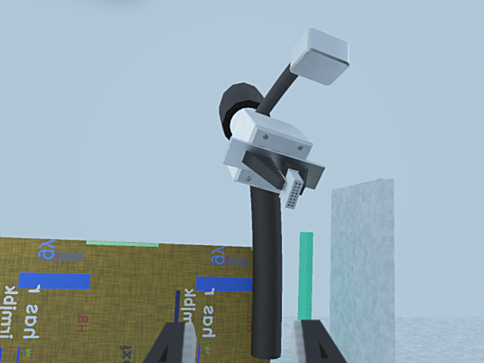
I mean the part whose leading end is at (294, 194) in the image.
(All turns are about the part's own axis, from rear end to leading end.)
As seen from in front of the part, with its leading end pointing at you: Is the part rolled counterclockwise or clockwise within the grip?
Counterclockwise
